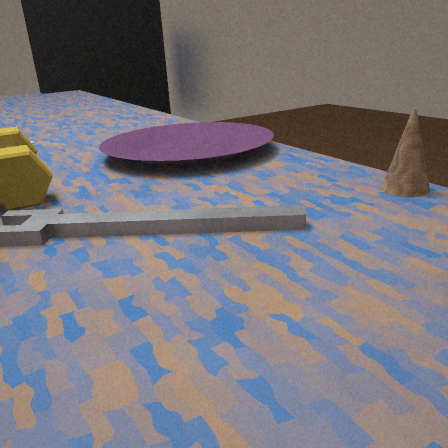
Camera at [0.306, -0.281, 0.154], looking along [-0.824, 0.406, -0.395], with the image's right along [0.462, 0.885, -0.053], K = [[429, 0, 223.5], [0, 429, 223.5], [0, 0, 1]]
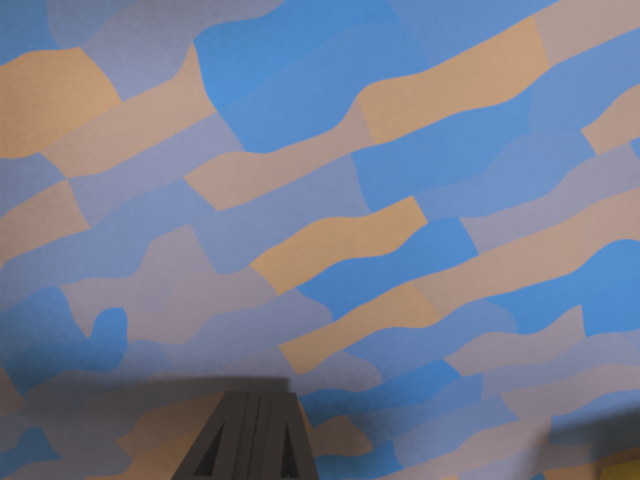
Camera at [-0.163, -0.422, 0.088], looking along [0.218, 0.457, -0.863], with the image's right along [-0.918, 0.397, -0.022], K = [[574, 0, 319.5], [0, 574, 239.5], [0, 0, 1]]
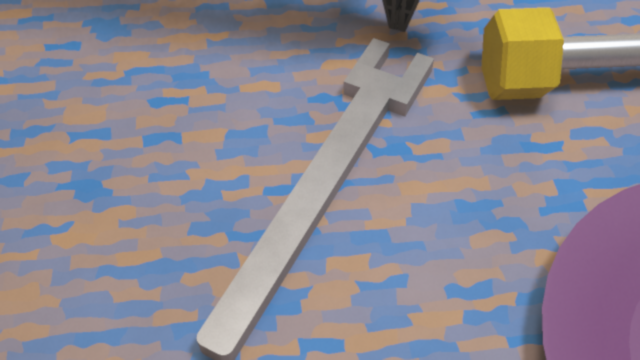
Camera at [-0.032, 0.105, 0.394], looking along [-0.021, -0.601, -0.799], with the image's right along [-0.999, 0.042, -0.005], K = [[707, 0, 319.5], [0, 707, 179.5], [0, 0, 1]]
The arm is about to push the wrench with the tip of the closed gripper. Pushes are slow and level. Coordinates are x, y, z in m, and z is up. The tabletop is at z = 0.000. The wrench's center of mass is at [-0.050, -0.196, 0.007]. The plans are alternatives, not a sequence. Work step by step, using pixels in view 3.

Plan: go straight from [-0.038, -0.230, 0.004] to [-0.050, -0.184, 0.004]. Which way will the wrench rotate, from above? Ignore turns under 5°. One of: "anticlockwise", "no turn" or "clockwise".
Center of mass: [330, 168]
Path: [311, 134] to [330, 184]
Looking along the push, its line passes 0.003 m right of the center of mass.
That leaves almost no lever to turn it.
Answer: no turn

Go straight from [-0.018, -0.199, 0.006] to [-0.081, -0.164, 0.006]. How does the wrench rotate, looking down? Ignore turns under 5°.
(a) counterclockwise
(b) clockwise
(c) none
Center of mass: [330, 168]
Path: [284, 166] to [378, 205]
Looking along the push, its line passes 0.013 m right of the center of mass.
Pushing on the right turns it counterclockwise.
Answer: a

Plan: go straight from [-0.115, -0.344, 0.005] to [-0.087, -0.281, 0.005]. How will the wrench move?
Center of mass: [330, 168]
Path: [399, 25] to [372, 80]
The line of the push goes through the center of mass.
That leaves almost no lever to turn it.
Answer: It slides along with almost no turn.

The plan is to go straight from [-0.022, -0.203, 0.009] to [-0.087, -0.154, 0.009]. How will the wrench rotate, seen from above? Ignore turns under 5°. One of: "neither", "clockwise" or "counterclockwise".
Center of mass: [330, 168]
Path: [289, 160] to [389, 214]
Looking along the push, its line passes 0.012 m right of the center of mass.
Pushing on the right turns it counterclockwise.
Answer: counterclockwise

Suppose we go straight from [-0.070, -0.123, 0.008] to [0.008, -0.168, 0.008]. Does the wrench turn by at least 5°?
Center of mass: [330, 168]
Path: [367, 256] to [244, 203]
Looking along the push, its line passes 0.054 m left of the center of mass.
Pushing on the left turns it clockwise.
Answer: Yes
